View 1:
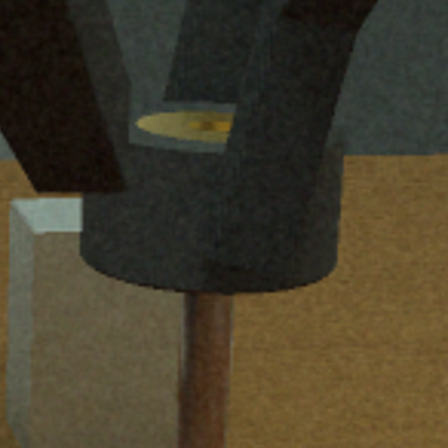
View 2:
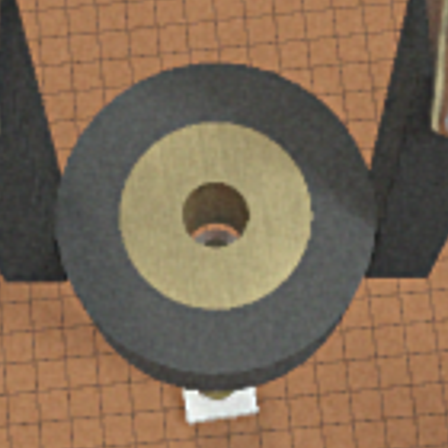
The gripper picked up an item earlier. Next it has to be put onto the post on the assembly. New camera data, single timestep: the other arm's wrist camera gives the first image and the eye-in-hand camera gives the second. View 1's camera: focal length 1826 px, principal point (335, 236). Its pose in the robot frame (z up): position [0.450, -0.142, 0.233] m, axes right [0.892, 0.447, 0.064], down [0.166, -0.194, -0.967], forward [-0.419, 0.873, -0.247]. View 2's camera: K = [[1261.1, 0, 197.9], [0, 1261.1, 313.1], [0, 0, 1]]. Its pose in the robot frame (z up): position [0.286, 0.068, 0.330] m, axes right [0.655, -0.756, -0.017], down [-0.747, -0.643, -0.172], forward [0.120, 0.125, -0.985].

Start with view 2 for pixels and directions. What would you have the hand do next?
It's lined up and straight, so slide it straight on.
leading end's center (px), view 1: (208, 260)
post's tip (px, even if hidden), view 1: (208, 267)
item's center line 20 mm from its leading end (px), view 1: (215, 133)
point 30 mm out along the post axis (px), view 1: (217, 75)
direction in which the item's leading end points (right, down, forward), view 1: [-0.06, 0.97, 0.25]
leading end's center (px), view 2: (216, 252)
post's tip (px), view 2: (215, 254)
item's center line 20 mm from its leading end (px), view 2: (215, 216)
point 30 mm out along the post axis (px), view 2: (214, 198)
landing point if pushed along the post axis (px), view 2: (216, 254)
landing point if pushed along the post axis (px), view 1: (208, 267)
